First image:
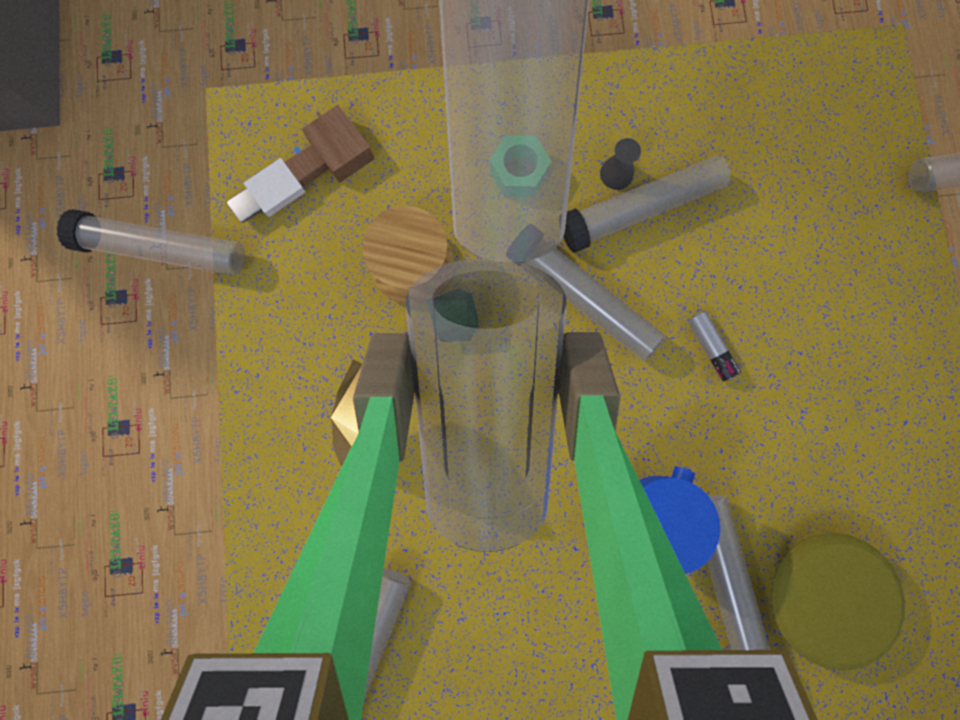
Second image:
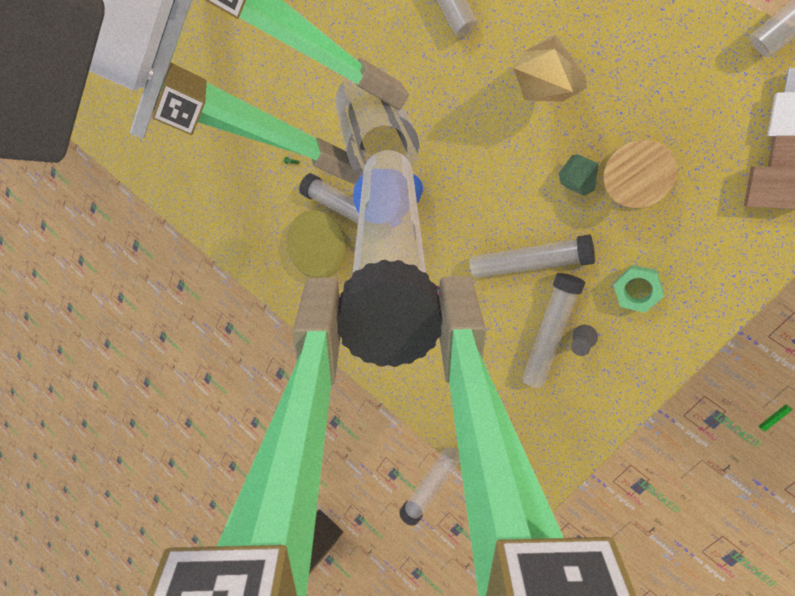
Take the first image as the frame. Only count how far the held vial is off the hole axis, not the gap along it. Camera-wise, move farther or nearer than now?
Nearer
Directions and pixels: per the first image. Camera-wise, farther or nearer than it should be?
Farther
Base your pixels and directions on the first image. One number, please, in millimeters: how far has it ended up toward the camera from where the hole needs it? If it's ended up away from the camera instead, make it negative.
-3 mm
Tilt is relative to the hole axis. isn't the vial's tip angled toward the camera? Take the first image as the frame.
no
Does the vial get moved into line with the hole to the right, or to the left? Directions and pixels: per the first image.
left
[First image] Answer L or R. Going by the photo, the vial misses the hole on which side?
R
